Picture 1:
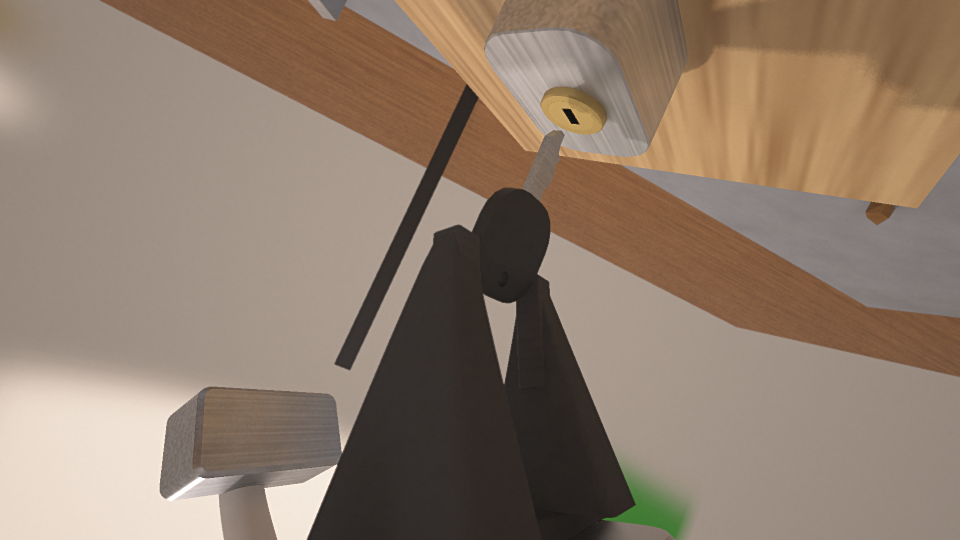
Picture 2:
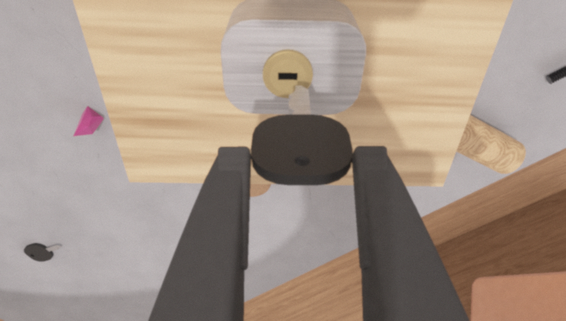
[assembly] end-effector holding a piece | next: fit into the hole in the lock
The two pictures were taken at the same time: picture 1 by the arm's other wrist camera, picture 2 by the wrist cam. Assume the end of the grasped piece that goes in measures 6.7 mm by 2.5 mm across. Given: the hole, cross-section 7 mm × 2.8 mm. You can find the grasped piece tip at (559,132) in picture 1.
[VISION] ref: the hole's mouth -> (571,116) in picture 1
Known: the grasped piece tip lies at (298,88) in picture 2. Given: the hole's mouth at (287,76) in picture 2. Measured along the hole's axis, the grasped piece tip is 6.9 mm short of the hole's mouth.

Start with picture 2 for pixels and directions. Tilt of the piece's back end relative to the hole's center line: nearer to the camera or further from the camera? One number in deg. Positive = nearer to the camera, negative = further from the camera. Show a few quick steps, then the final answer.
Leading end at (298,88)
30 mm back along its center line: (300,142)
If it were straight, that would be at (301,139)
The difference has a component of 3.0 px further from the camera
At about 2.92 px/mm, that's 3.0 / 2.92 = 1.0 mm
Its back end leans asin(1.0 / 30) = 2° that way, so its leading end points nearer to the camera
Answer: -2

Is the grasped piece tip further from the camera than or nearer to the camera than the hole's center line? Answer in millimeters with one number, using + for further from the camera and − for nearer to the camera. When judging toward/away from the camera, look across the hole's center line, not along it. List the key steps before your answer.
Picture 2: leading end at (298,88), hole at (287,76)
Picture 1: leading end at (559,132), hole at (571,116)
Let g be the gap along the axis, d the offset away from picture 2's camera, and s the offset to the right in picture 2
s ≈ 3.5 mm
In picture 2 it looks 4.3 mm out along the axis: 0.43 g + 0.9 d - 0.03 s = 4.3
In picture 1 it looks 4.6 mm out along the axis: 0.89 g - 0.29 d - 0.34 s = 4.6
Solving: g = 7.0 mm, d = 1.5 mm
Answer: 1.5

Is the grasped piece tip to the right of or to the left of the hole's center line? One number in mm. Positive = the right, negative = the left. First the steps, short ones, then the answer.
Leading end at (298,88), hole at (287,76)
Gap along the axis ≈ 6.9 mm
Pushed straight in, it lands at (297,79)
Its miss has a component of 9.7 px to the right
Scale that way ≈ 2.81 px/mm
Offset = 9.7 / 2.81 = 3.5 mm
Answer: 3.5

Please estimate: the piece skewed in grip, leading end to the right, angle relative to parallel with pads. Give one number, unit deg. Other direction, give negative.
0
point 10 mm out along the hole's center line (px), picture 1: (555,150)
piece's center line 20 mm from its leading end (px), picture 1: (529,203)
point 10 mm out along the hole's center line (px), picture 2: (288,89)
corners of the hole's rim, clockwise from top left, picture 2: (277,72), (297,72), (297,80), (277,79)
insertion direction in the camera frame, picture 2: [0.00, -0.62, 0.79]
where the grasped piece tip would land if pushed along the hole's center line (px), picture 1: (570,108)

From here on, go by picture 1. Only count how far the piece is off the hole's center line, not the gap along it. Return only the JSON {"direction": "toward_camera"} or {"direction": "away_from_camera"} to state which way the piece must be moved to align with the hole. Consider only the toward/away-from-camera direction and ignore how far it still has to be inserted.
{"direction": "away_from_camera"}
